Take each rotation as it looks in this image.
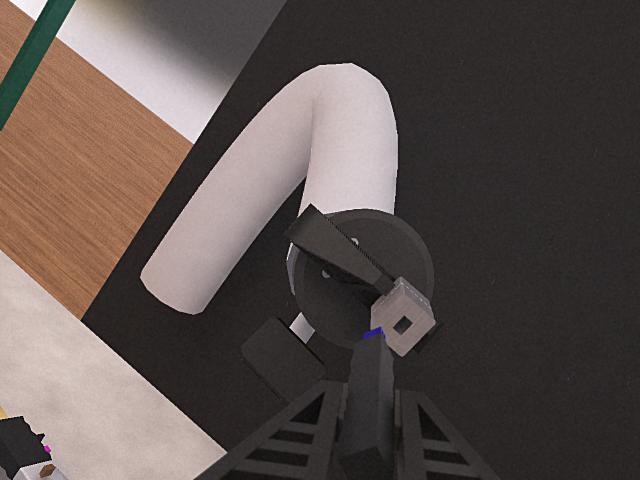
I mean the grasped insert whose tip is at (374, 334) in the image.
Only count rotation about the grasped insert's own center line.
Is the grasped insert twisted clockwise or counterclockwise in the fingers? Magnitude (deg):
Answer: counterclockwise, 29.6 degrees
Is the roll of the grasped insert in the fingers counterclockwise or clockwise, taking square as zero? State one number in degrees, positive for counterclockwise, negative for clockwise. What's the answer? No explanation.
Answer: +29.6
